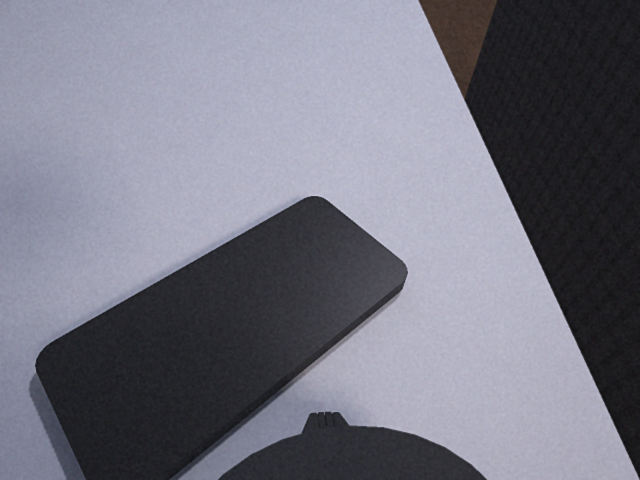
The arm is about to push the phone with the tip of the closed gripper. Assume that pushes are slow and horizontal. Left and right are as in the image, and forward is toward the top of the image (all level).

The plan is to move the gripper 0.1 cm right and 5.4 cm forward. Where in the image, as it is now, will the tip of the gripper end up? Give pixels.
(325, 301)

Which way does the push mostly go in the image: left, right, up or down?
up

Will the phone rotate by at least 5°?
Yes.
